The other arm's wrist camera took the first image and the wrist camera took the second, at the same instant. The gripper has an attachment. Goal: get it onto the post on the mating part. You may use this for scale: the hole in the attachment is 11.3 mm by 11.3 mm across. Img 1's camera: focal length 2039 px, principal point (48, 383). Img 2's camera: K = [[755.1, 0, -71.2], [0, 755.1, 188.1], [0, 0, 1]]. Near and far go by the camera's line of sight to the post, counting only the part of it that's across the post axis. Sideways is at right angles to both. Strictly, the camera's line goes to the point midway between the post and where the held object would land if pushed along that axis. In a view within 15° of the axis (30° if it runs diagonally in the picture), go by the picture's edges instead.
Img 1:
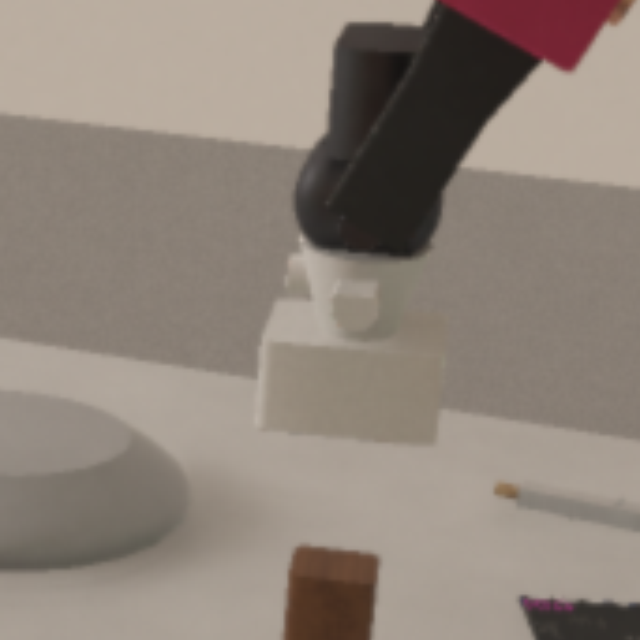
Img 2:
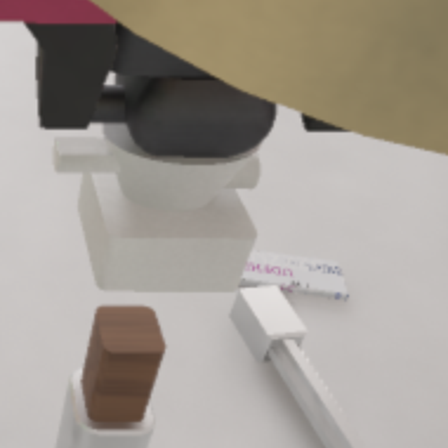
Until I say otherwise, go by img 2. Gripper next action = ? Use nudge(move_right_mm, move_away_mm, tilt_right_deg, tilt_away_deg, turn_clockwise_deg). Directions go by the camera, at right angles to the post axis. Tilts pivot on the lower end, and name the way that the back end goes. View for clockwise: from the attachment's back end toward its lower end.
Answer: nudge(0.0, 0.0, 0, 0, 0)
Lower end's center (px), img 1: (349, 413)
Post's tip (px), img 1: (334, 564)
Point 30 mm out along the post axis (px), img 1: (356, 337)
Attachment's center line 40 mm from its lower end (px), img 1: (379, 93)
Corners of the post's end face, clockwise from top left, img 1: (295, 544), (380, 554), (376, 585), (287, 574)
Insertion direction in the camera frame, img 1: [-0.05, 0.96, 0.29]
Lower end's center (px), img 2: (152, 244)
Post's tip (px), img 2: (130, 328)
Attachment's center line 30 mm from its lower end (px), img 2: (194, 84)
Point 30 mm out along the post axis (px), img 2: (164, 198)
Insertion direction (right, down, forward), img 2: [-0.01, 0.78, 0.62]
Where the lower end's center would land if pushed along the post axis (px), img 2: (130, 328)
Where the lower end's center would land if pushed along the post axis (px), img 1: (334, 564)
